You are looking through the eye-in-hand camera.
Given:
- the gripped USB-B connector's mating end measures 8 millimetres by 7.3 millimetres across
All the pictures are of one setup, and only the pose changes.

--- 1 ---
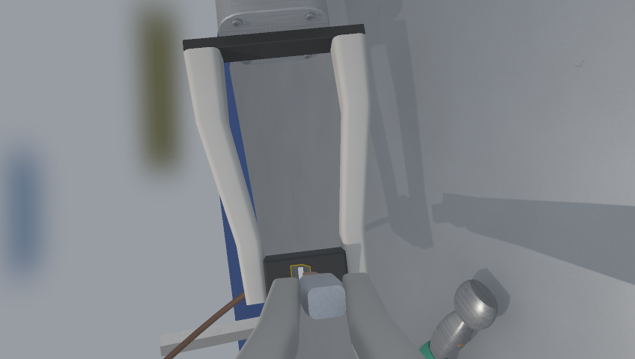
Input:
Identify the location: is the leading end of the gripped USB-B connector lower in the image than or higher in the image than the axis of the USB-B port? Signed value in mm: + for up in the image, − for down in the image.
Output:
+0.1
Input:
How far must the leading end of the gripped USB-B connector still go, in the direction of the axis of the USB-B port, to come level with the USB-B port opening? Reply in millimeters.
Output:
Can't tell exactly from nearly end-on: roughly 1 to 17 mm. A look from the side would settle it.

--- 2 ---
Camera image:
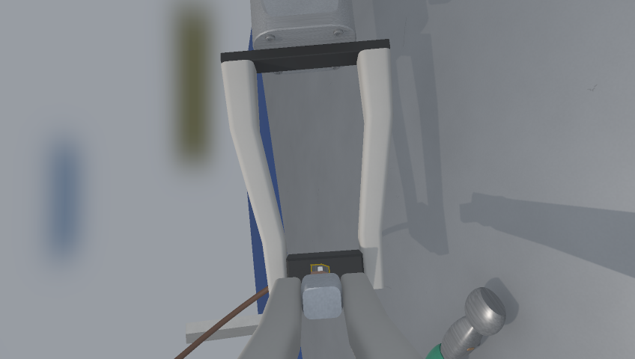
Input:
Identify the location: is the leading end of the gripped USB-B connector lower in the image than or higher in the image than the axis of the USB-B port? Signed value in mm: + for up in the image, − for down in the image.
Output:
+2.4
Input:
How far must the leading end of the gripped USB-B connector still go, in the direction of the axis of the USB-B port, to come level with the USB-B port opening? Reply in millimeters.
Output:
Can't tell exactly from nearly end-on: roughly 12 to 30 mm. A look from the side would settle it.

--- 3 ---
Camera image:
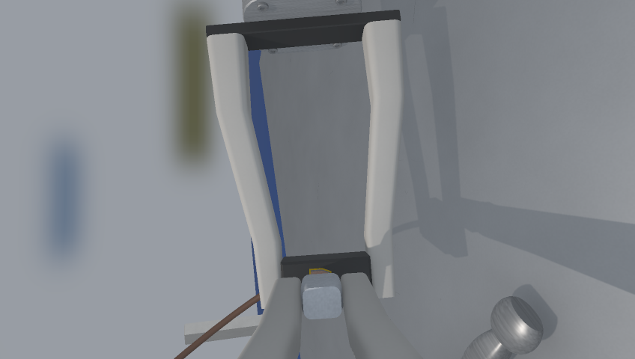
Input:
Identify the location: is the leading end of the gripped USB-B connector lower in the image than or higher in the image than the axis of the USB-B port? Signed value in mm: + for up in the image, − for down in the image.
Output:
0.0
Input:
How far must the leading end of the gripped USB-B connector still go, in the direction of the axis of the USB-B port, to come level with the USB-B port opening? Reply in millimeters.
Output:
Can't tell exactly from nearly end-on: roughly 0 to 5 mm. A look from the side would settle it.

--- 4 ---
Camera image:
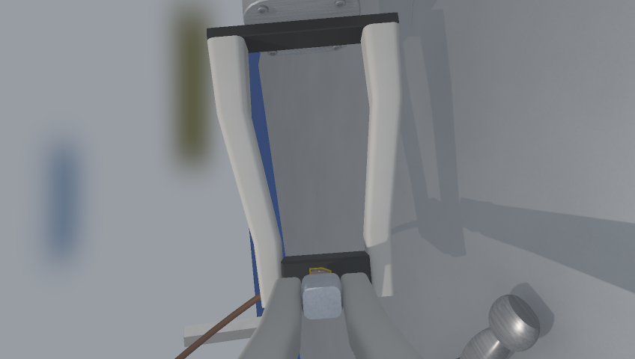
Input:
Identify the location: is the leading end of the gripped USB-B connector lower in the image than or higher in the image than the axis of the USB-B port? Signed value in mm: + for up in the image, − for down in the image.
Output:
0.0
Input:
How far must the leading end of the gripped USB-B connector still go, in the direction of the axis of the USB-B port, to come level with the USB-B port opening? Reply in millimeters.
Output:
Can't tell exactly from nearly end-on: roughly 0 to 6 mm. A look from the side would settle it.

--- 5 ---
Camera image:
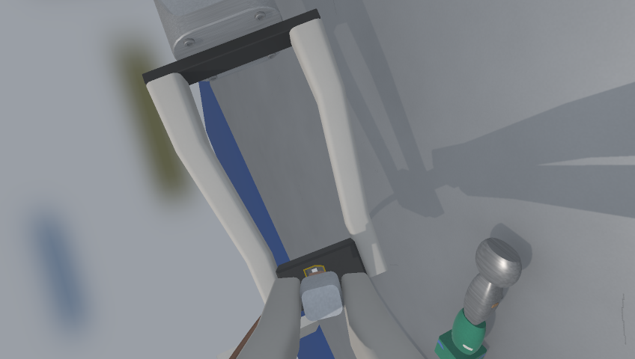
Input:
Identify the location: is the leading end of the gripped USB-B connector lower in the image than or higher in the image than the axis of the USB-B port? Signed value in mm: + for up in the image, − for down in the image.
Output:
+0.5
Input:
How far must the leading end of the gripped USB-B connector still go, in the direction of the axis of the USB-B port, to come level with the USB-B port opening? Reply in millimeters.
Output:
Can't tell exactly from nearly end-on: roughly 0 to 14 mm. A look from the side would settle it.

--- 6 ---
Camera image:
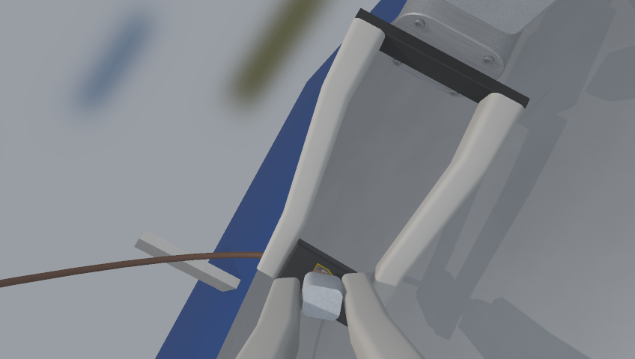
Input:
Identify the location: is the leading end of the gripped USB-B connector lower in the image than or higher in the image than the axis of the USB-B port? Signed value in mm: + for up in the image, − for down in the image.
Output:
0.0
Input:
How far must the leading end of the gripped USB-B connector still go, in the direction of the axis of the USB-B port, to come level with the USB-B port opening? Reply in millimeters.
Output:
Can't tell exactly from nearly end-on: roughly 0 to 8 mm. A look from the side would settle it.

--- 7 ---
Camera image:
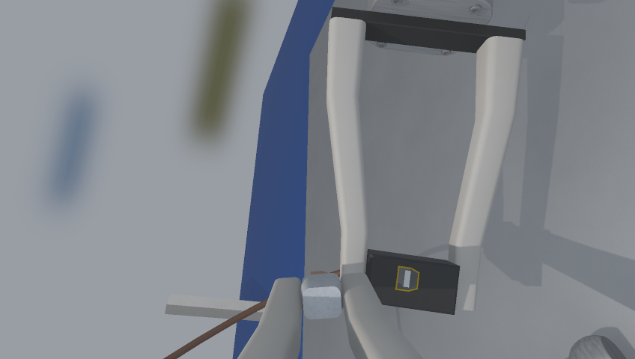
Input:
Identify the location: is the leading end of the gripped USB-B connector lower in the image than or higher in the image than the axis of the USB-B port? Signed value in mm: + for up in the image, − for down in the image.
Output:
-0.4
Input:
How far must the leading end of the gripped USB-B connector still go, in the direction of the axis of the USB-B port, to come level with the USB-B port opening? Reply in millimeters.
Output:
1.6 mm

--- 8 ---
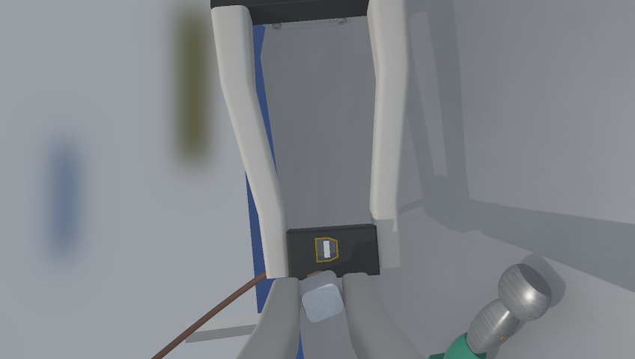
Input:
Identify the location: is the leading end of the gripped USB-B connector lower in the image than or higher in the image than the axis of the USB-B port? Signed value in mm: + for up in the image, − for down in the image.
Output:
-12.1
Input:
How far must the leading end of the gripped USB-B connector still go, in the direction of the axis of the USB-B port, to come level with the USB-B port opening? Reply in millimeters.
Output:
Can't tell exactly from nearly end-on: roughly 0 to 3 mm. A look from the side would settle it.
